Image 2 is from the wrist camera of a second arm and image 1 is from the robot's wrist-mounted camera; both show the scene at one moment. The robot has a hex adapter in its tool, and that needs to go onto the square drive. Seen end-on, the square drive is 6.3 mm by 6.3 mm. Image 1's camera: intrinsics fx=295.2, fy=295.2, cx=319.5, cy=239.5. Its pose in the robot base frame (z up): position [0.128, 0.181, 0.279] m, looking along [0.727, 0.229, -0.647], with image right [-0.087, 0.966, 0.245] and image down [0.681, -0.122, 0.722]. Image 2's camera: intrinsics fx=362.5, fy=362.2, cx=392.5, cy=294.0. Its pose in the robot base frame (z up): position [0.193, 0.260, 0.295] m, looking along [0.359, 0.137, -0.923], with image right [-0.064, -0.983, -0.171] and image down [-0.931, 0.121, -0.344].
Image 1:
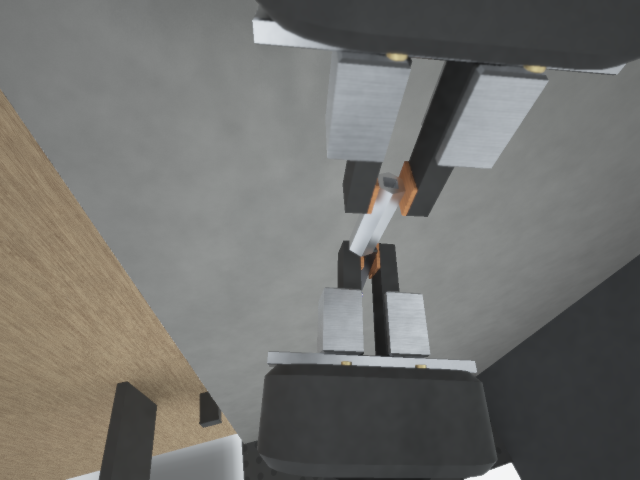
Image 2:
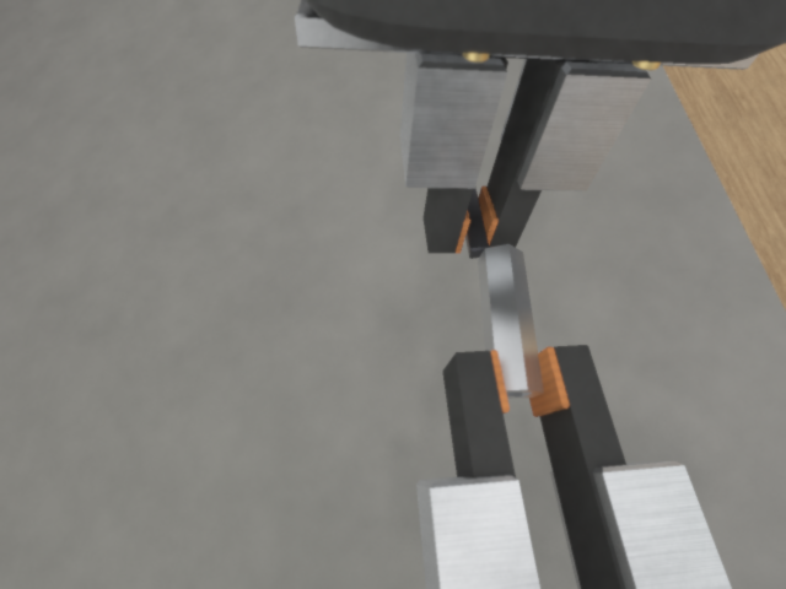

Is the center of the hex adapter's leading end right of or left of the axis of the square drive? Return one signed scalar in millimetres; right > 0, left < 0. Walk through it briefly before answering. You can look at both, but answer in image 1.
Leading end at (360, 246), square drive at (371, 246)
Gap along the axis ≈ 1.4 mm
Pushed straight on, it lands at (360, 247)
Its miss has a component of 10.4 px left
Scale that way ≈ 1.81 px/mm
Offset = 10.4 / 1.81 = 5.7 mm
Final answer: -5.7
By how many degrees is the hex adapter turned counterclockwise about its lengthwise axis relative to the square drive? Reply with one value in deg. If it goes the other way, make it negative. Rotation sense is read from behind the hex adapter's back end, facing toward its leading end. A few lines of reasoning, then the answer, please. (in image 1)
Across its leading end, its midline runs from (349, 244) to (371, 248)
Matched to the square drive, that would run from (349, 246) to (371, 245)
So it's rolled about 14° clockwise
Final answer: -14
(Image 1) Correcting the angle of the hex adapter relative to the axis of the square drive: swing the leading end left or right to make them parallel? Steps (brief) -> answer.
Leading end at (360, 246)
30 mm back along its center line: (378, 208)
If it were straight, that would be at (372, 208)
The difference has a component of 5.9 px right
At about 2.13 px/mm, that's 5.9 / 2.13 = 2.8 mm
Its back end leans asin(2.8 / 30) = 5° that way, so its leading end points left
Final answer: right
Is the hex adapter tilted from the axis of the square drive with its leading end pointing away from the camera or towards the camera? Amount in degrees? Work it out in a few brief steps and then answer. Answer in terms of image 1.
If it were straight, the hex adapter would be seen about 39° from end-on
It's seen about 42° from end-on
Its back end leans 42 - 39 = 3° away from the camera, so its leading end points towards the camera
Final answer: towards, 3 deg
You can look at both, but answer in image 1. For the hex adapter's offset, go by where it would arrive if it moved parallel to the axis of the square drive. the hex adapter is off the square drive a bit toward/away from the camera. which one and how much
toward, 3.2 mm
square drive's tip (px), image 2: (479, 254)
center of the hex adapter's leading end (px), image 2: (499, 255)
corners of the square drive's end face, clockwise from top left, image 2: (472, 250), (488, 248), (486, 257), (471, 259)
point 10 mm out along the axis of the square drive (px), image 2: (484, 280)
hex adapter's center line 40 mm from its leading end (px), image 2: (513, 374)
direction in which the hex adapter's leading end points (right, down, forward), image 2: [0.03, -0.90, 0.43]
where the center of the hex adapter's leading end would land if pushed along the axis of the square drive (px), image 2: (498, 251)
